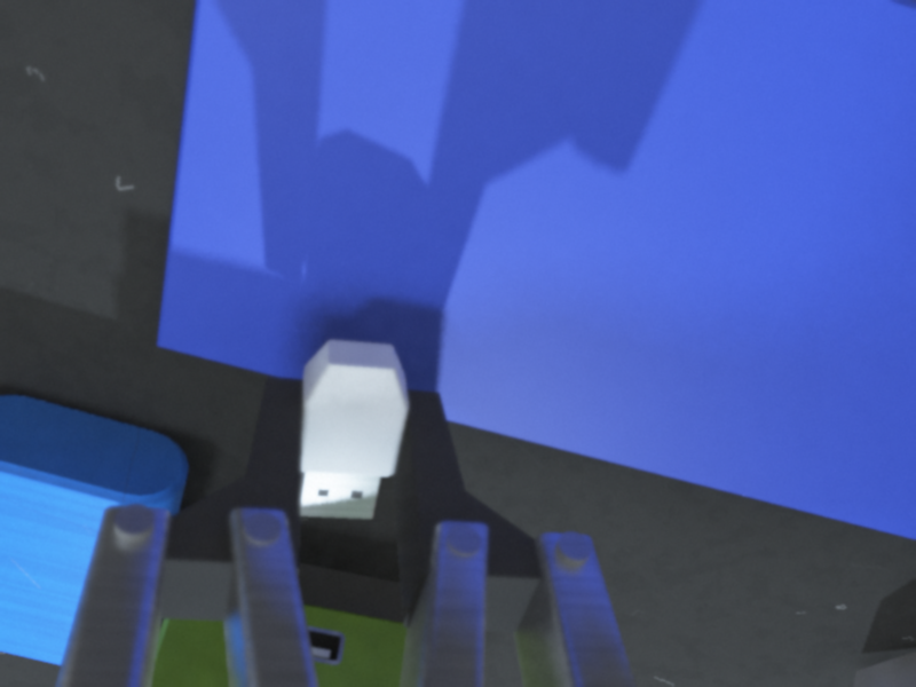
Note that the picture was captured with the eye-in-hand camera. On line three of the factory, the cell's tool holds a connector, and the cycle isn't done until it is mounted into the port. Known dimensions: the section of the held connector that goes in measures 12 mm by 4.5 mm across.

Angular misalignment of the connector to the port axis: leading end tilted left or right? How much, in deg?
right, 3°
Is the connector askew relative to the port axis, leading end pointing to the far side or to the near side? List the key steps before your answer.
Leading end at [335, 508]
30 mm back along its center line: [359, 364]
If it were straight, that would be at [367, 378]
The difference has a component of 12.1 px to the far side
At about 4.76 px/mm, that's 12.1 / 4.76 = 2.5 mm
Its back end leans asin(2.5 / 30) = 5° that way, so its leading end points to the near side
Answer: near side
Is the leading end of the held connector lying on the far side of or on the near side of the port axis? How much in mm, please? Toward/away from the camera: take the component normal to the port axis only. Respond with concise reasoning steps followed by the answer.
Leading end at [335, 508], port at [304, 642]
Gap along the axis ≈ 29.8 mm
Pushed straight in, it lands at [310, 608]
Its miss has a component of 34.4 px to the far side
Scale that way ≈ 4.95 px/mm
Offset = 34.4 / 4.95 = 6.9 mm
Answer: far side, 6.9 mm
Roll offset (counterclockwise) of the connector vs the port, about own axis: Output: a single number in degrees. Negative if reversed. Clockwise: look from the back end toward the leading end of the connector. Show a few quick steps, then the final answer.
Across its leading end, its midline runs from [298, 506] to [371, 509]
Matched to the port, that would run from [299, 501] to [371, 514]
So it's rolled about 10° counterclockwise
Answer: 10
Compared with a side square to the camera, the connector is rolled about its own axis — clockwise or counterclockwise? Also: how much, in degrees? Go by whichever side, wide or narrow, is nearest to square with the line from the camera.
counterclockwise, 8°
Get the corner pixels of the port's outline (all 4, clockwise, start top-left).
[272, 623], [341, 636], [337, 661], [266, 648]
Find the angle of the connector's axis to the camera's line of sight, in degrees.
44°
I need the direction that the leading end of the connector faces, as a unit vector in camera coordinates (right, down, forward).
[-0.18, 0.79, 0.58]
